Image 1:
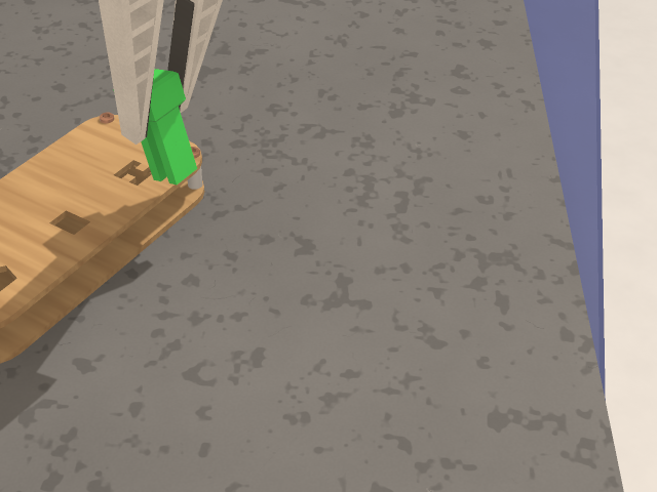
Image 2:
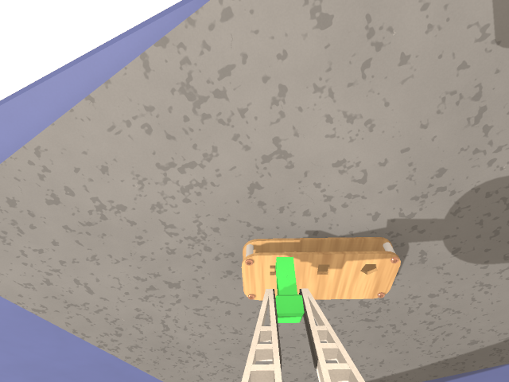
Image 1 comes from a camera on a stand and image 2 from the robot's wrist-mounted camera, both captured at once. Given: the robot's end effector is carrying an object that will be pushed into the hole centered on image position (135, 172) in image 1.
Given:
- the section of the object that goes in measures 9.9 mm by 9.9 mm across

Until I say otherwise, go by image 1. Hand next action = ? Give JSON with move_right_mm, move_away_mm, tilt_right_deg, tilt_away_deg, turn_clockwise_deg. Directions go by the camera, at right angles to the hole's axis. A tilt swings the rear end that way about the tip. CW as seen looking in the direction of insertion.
{"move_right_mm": -12.5, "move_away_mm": 16.0, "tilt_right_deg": 11, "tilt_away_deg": -9, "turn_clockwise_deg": -2}
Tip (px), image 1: (175,174)
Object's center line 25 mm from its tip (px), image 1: (152,103)
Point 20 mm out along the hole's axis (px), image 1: (128,121)
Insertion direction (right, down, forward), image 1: [-0.02, 0.76, 0.65]
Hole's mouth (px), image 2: (277,270)
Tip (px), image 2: (284,260)
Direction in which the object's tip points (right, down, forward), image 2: [-0.02, -0.75, 0.66]
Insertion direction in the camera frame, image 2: [0.00, -0.57, 0.82]
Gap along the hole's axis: 9.5 mm
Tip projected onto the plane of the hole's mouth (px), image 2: (283,249)
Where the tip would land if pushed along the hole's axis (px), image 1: (177,198)
